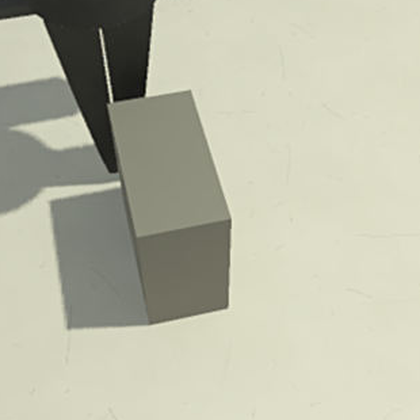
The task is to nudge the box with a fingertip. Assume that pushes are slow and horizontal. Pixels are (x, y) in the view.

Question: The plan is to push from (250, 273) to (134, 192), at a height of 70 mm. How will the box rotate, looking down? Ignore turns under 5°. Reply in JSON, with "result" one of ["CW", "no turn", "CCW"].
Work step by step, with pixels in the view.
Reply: In the view, it goes mostly left.
The center of mass is at (169, 209). Projected to the push's height, it's at (167, 172).
The push's line passes below the center of mass.
Pushing left, below the center of mass, turns it clockwise.
Answer: {"result": "CW"}
